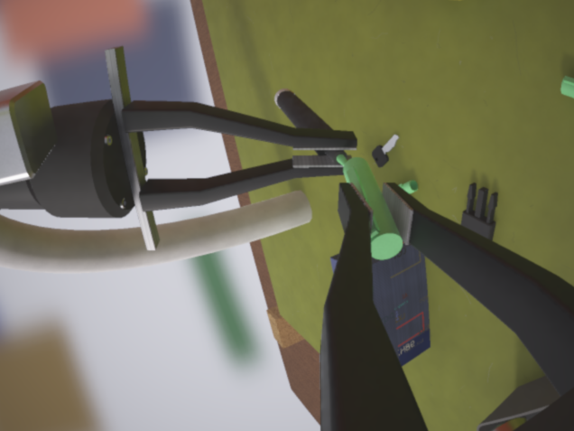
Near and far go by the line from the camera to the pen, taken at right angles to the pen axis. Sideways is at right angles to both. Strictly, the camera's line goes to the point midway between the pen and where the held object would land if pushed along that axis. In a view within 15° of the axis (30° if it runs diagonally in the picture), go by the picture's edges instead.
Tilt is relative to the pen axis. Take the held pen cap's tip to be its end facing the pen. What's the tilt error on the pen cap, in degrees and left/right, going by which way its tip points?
11° right
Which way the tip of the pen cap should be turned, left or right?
It should be turned to the left.
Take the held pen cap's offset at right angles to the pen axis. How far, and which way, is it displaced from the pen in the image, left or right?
2 mm right
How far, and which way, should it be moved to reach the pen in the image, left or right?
2 mm left
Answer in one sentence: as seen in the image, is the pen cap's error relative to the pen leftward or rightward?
Its error is rightward.
